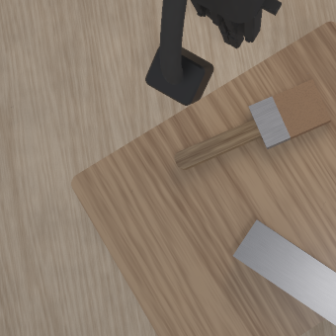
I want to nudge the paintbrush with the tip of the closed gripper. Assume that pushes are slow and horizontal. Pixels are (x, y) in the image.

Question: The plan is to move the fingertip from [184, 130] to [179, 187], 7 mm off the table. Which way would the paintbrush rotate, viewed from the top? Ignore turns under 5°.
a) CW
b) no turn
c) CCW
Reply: c
